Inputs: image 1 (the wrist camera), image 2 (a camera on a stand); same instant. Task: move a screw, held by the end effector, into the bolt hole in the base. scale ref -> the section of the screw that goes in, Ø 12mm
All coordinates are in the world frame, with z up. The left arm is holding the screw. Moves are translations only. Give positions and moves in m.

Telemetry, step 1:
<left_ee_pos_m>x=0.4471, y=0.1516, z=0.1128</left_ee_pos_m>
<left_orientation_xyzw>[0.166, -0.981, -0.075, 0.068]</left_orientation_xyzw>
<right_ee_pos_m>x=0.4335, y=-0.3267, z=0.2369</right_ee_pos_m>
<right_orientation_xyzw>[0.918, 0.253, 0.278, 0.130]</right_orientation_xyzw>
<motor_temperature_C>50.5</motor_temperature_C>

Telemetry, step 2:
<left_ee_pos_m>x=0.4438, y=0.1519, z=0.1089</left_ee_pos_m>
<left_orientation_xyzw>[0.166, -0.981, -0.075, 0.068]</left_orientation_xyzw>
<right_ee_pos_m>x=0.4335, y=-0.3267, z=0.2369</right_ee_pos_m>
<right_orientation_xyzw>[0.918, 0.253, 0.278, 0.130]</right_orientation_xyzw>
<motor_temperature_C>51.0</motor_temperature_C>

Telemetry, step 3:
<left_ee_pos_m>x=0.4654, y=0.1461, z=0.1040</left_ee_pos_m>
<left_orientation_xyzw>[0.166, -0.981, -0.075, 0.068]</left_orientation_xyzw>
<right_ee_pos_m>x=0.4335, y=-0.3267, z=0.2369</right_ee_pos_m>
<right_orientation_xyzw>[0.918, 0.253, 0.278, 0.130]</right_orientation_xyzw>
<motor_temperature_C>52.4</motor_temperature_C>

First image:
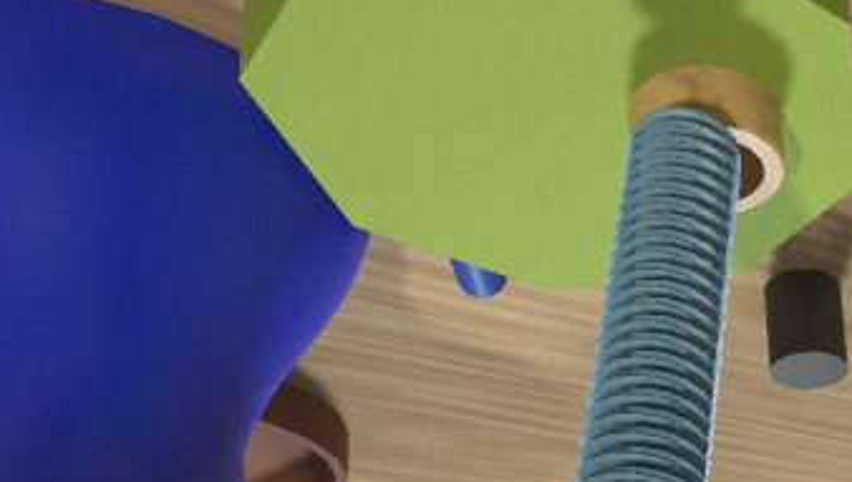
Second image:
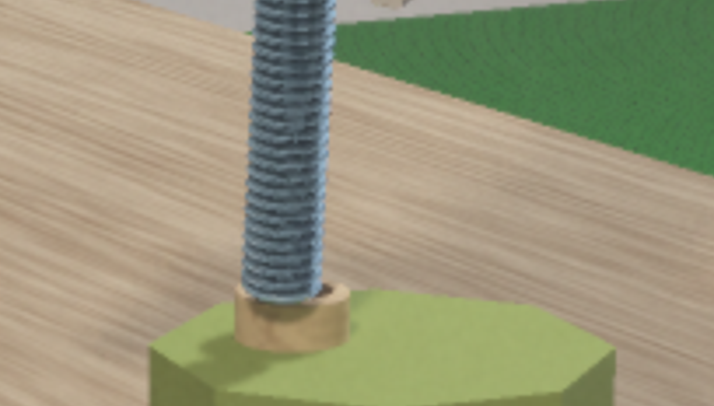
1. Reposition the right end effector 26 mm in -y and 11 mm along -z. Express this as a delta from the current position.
x=0.0000, y=-0.0260, z=-0.0110
